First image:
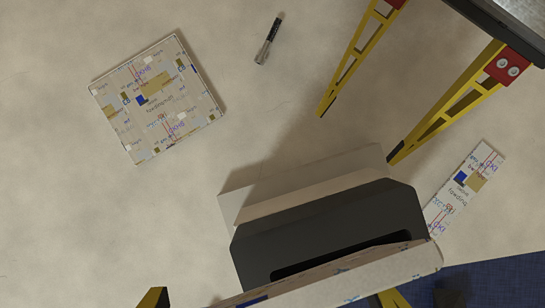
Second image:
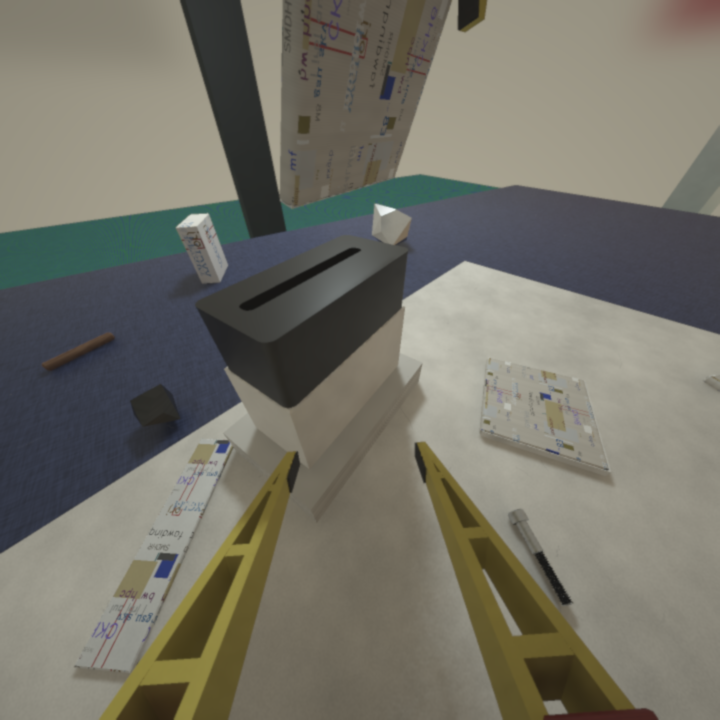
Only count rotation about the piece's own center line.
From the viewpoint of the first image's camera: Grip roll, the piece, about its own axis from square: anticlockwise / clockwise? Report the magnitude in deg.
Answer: 15.0° anticlockwise
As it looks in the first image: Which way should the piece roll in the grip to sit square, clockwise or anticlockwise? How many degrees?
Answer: 15.0° clockwise
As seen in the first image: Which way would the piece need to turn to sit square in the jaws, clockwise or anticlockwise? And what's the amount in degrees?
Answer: 15.0° clockwise
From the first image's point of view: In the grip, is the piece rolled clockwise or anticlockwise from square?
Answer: anticlockwise
